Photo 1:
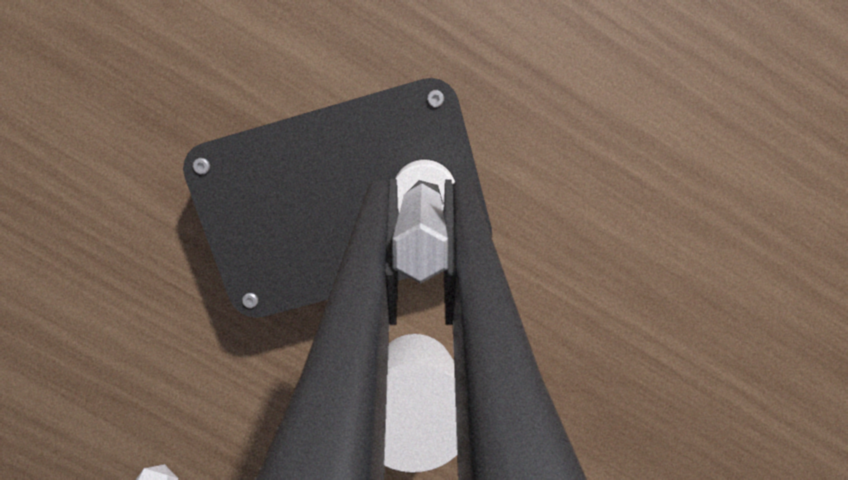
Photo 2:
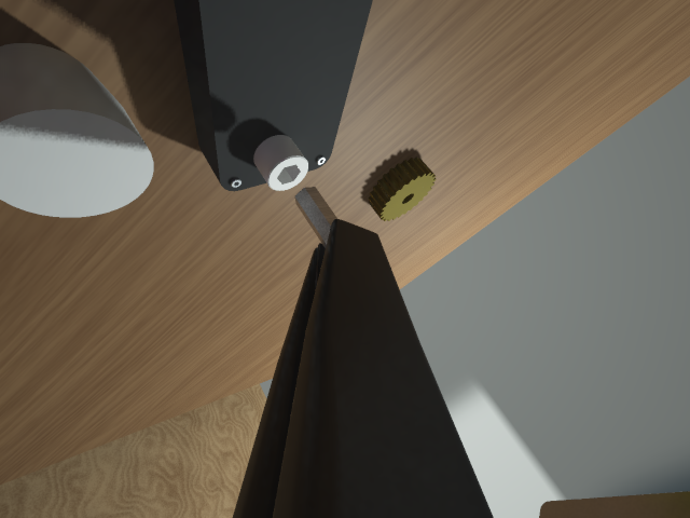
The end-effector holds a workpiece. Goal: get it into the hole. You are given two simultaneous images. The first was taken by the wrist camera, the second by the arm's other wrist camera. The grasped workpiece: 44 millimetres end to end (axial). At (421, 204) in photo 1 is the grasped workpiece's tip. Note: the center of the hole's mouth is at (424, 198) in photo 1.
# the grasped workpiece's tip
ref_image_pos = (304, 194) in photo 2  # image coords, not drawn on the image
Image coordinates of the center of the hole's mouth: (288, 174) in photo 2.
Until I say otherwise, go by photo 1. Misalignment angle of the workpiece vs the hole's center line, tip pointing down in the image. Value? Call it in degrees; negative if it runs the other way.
0
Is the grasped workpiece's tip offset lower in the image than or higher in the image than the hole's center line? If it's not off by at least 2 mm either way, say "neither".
neither
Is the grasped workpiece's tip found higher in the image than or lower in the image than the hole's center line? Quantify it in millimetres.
Higher, 0.5 mm
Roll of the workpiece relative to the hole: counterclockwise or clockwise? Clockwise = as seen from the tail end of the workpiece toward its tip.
Clockwise
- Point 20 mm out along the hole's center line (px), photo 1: (424, 213)
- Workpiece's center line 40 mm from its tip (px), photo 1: (420, 247)
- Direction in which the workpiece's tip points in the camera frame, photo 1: [0.01, -0.23, 0.97]
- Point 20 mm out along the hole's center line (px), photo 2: (317, 215)
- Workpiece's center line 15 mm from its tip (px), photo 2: (326, 226)
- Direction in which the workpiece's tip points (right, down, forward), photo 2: [-0.53, -0.78, 0.32]
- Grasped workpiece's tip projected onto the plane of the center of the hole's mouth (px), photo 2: (290, 173)
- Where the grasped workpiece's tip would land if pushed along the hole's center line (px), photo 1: (422, 197)
